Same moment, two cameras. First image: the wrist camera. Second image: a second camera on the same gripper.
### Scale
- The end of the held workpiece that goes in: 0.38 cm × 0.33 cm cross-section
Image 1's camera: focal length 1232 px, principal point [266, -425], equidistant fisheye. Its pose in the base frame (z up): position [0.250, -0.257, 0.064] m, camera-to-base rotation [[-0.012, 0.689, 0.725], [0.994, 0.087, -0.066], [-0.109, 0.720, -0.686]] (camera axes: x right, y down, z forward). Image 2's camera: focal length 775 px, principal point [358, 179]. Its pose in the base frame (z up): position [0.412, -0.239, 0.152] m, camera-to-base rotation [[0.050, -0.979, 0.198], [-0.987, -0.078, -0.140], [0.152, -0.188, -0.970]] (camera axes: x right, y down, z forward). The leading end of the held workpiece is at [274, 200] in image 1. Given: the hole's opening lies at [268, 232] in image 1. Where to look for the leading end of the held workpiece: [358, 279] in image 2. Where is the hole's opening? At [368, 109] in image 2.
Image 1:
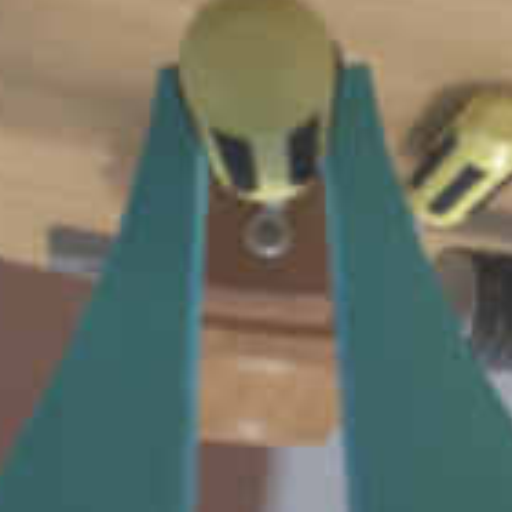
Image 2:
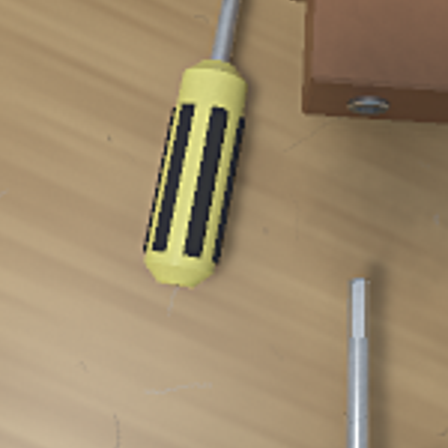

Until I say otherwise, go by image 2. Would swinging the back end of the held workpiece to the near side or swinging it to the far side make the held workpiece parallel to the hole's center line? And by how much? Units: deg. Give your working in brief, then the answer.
If it were straight, the held workpiece would be seen about 86° from end-on
It's seen about 80° from end-on
Its back end leans 86 - 80 = 6° to the near side, so its tip points to the far side
Answer: far side, 6°
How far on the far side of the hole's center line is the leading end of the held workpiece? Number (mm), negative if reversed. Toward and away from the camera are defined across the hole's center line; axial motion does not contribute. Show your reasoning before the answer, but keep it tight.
Image 2: tip at [358, 279], hole at [368, 109]
Image 1: tip at [274, 200], hole at [268, 232]
Let g be the gap along the axis, d the offset away from image 2's camera, and s the offset to the right in image 2
s ≈ -1.0 mm
In image 2 it looks 29.0 mm out along the axis: 0.96 g + 0.28 d = 29.0
In image 1 it looks 4.6 mm out along the axis: 0.22 g + 0.97 d = 4.6
Solving: g = 30.9 mm, d = -2.3 mm
Answer: -2.3
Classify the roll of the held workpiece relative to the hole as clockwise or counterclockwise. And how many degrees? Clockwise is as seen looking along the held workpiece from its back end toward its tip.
Hard to tell from this view: probably between 9° clockwise and 31° counterclockwise. A closer look or another angle would help.
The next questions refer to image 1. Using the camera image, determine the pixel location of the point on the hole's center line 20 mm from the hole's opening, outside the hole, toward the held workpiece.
[267, 203]
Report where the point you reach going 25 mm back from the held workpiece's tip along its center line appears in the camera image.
[270, 171]
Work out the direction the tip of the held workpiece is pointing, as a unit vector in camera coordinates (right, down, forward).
[0.02, 0.61, 0.79]
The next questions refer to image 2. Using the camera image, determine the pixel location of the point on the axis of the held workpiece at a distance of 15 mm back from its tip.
[357, 369]
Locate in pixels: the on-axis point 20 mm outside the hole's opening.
[365, 218]
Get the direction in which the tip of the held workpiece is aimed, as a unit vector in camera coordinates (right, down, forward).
[0.01, -0.95, 0.30]
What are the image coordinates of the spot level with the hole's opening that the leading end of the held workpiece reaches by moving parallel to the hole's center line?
[363, 105]
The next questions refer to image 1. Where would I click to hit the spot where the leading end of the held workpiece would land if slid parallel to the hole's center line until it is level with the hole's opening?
[275, 245]
